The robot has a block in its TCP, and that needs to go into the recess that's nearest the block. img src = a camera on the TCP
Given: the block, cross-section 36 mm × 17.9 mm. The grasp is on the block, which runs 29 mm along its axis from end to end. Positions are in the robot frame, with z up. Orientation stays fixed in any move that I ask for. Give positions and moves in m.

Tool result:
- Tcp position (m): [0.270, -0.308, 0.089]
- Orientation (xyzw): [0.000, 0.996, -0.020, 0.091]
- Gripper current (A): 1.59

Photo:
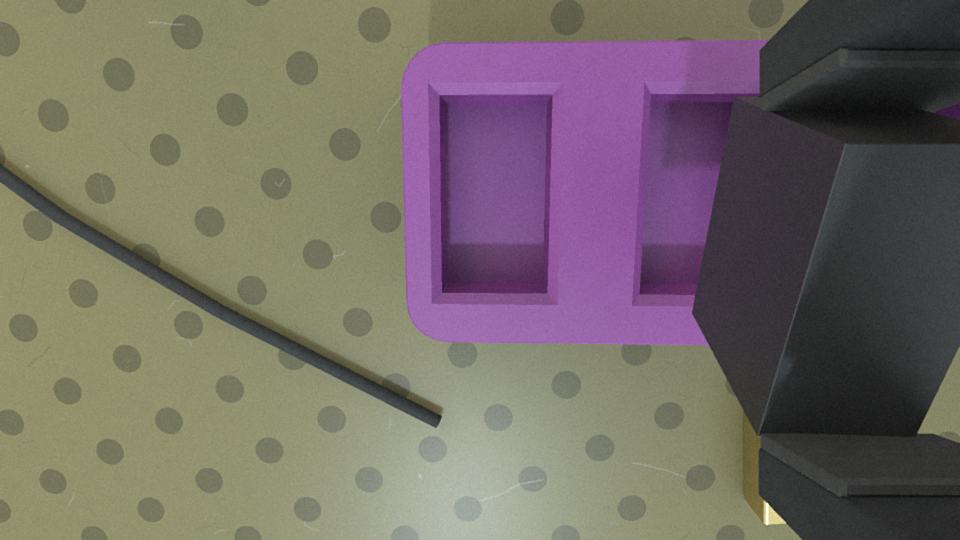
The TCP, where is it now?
[0.270, -0.308, 0.089]
